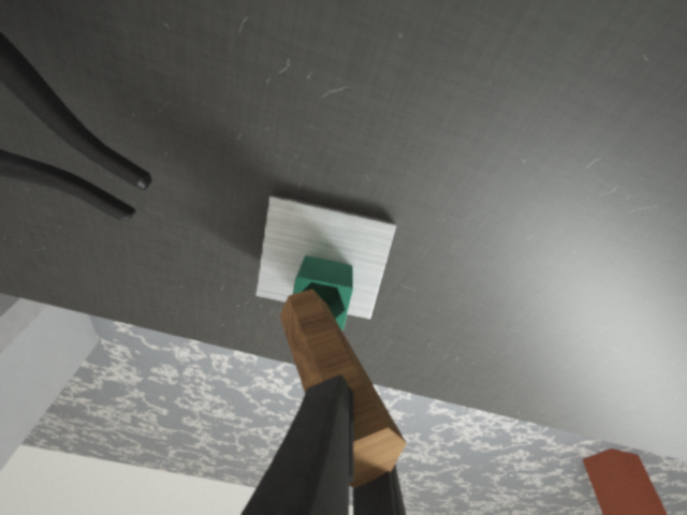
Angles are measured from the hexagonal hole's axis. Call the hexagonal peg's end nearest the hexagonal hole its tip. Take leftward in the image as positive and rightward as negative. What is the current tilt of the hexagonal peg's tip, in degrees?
22°
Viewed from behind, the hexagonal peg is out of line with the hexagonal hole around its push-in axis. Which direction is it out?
Counterclockwise
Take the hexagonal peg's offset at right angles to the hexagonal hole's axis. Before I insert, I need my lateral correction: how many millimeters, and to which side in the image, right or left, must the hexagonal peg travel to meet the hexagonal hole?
7.3 mm, right
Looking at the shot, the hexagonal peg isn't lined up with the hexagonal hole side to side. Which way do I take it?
Right
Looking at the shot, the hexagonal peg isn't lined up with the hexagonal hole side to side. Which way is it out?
Left
